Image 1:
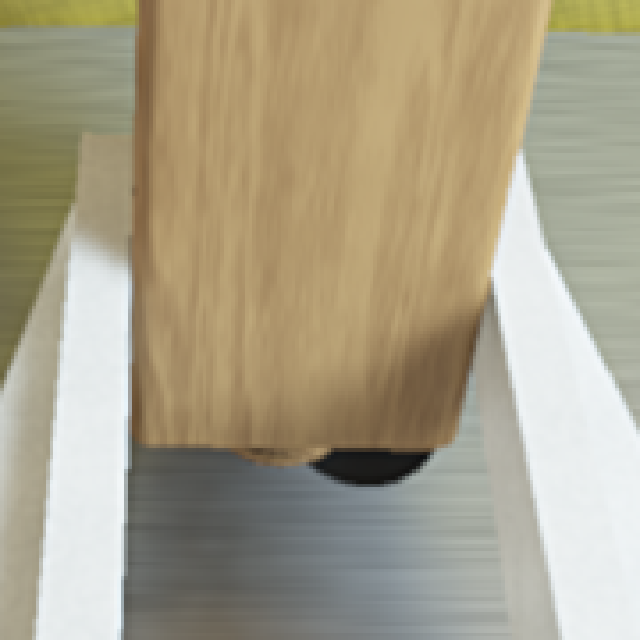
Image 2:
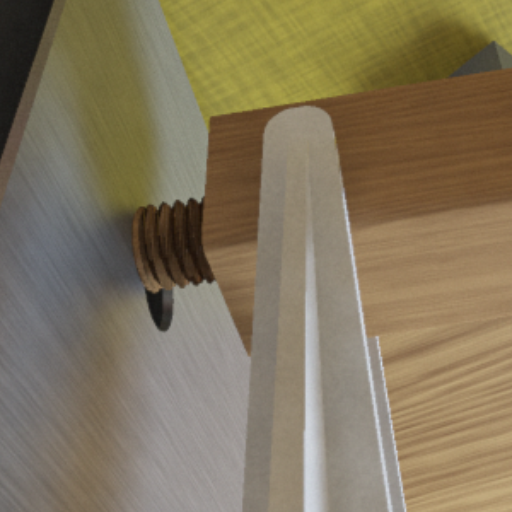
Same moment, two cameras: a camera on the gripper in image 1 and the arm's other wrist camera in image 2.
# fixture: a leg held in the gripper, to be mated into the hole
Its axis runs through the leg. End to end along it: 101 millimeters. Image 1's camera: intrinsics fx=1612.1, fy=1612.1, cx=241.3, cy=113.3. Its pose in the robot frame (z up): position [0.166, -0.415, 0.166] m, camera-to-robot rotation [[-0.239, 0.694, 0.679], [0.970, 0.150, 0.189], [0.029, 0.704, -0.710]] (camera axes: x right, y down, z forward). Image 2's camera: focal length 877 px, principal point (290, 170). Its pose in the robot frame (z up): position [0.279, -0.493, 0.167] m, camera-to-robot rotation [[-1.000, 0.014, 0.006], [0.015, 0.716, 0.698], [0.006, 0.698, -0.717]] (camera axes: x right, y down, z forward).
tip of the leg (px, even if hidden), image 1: (277, 409)
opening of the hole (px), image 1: (362, 419)
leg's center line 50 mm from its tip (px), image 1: (314, 67)
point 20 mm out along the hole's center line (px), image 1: (381, 304)
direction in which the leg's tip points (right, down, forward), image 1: [-0.05, 0.72, 0.69]
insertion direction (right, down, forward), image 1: [-0.04, 0.71, 0.70]
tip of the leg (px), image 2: (145, 249)
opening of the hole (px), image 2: (159, 286)
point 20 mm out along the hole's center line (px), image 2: (264, 271)
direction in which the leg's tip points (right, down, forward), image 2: [-0.98, 0.16, 0.12]
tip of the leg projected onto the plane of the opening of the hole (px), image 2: (143, 249)
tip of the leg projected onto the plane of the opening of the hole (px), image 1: (276, 410)
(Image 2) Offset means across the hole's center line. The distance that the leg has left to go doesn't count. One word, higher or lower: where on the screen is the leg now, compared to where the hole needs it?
higher
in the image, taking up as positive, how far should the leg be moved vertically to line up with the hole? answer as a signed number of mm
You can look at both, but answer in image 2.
-7.0 mm
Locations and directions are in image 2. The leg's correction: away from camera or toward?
Away from the camera.
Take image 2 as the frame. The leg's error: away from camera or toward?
Toward the camera.
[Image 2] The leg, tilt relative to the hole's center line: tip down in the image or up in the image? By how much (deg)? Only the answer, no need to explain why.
down, 1 degree
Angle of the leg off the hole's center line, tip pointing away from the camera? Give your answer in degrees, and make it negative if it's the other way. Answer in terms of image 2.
-1
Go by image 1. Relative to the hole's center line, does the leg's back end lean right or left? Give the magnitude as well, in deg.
0 degrees
